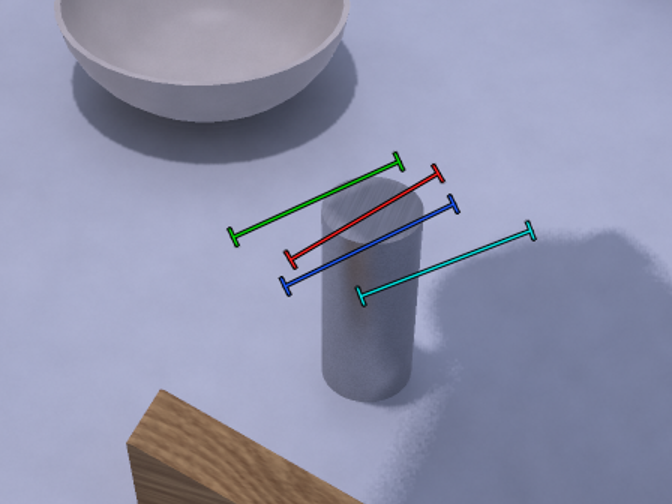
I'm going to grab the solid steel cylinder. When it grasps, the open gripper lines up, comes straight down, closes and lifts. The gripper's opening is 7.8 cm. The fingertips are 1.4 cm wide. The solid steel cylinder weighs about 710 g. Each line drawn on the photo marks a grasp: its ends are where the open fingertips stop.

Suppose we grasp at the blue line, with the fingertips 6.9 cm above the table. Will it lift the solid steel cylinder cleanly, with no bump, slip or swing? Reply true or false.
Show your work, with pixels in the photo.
Open fingertips: (285, 286) and (453, 204)
Way in: clear.
The fingers overlap it by 1.7 cm from their tips.
Width at the pads: 3.6 cm
Once gripped, the pads press on it head-on.
Weight: about 710 g
Center of mass: (369, 294), 0.0 cm horizontally from the middle of where it's gripped
The pads can hold that.
Answer: true
